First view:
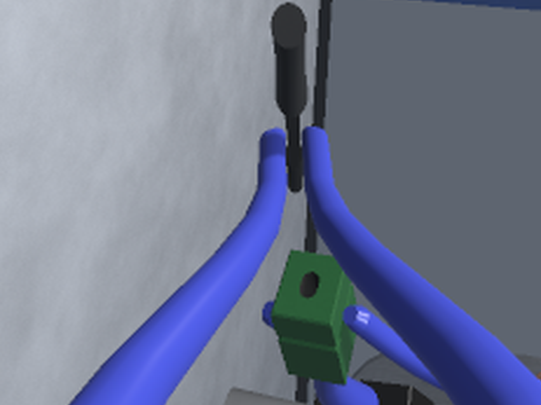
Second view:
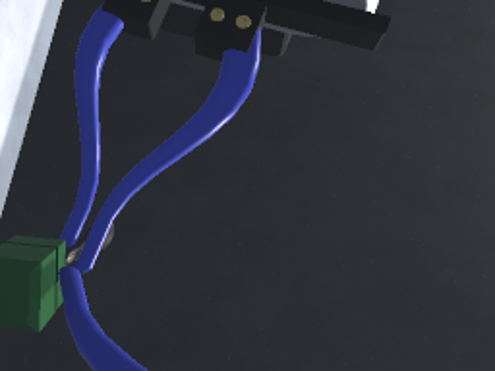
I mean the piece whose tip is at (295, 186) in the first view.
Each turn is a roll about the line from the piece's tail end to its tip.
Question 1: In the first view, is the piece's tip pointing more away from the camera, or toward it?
Away
